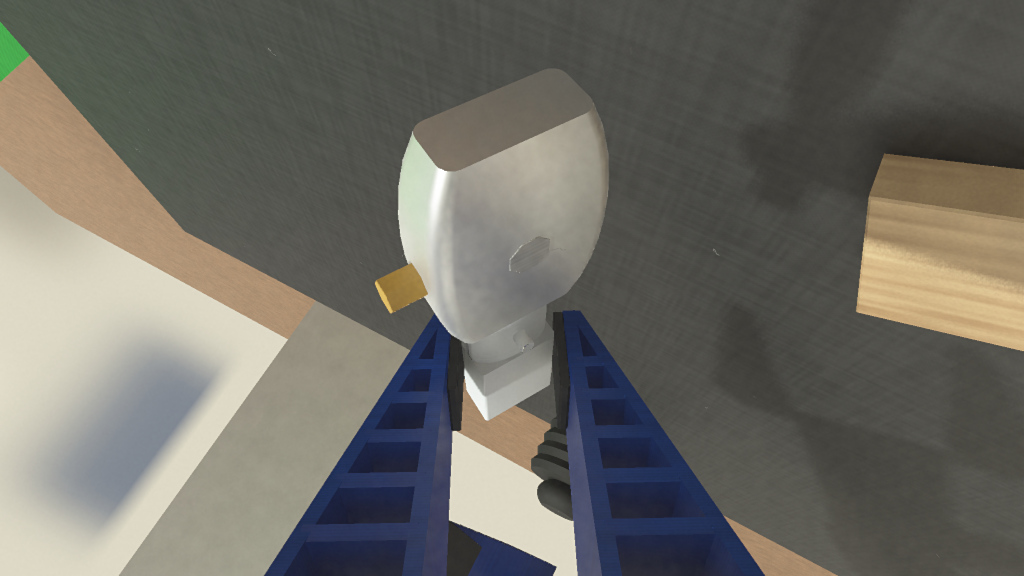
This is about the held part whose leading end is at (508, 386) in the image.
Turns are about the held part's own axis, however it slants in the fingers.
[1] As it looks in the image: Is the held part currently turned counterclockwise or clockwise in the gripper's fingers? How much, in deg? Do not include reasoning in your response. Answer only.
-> 30.8° counterclockwise
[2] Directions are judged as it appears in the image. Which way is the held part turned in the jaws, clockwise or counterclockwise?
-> counterclockwise
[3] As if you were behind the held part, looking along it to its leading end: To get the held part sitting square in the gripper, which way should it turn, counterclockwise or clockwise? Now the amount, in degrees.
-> 30.8° clockwise
